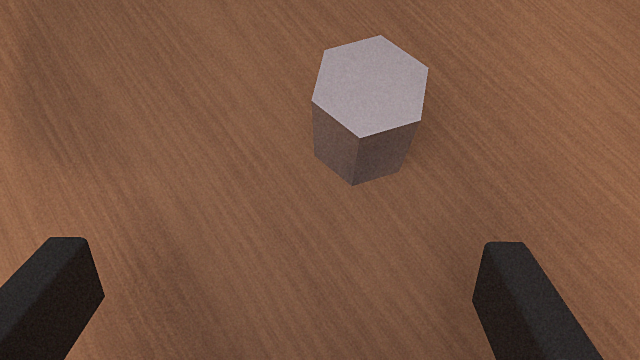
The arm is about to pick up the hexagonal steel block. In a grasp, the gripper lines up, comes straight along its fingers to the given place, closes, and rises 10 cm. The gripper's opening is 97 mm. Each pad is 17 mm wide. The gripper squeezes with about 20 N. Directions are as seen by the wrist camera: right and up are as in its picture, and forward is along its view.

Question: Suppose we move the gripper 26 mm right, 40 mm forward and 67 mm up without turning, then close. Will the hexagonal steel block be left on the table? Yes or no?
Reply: No

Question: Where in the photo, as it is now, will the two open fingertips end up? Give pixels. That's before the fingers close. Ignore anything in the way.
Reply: (230, 54) and (508, 55)

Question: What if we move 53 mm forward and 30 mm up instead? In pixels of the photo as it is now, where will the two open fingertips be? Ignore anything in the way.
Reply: (170, 160) and (424, 162)

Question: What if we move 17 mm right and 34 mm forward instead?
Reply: (202, 247) and (490, 250)

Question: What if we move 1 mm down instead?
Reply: (97, 271) and (477, 276)

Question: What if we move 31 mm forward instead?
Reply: (147, 248) and (441, 251)

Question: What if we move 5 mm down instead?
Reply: (97, 289) and (477, 294)
